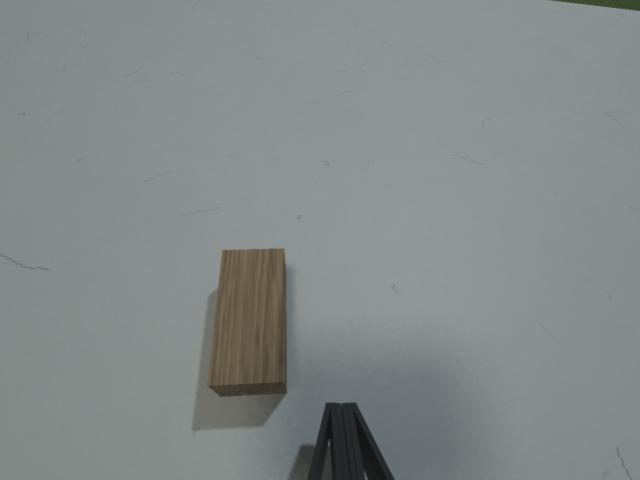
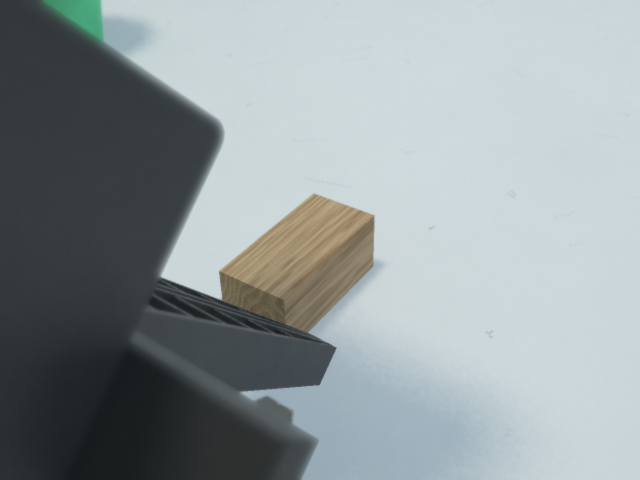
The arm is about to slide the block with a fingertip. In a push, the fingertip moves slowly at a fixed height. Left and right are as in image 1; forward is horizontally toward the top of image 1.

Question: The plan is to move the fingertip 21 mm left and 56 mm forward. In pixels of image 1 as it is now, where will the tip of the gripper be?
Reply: (279, 252)

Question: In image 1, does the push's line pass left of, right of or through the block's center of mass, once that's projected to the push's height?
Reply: Right of it

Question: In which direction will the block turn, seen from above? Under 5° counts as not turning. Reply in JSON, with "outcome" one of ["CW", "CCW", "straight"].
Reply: {"outcome": "CCW"}

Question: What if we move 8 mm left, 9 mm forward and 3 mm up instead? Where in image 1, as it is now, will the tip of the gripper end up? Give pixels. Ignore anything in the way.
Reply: (314, 382)
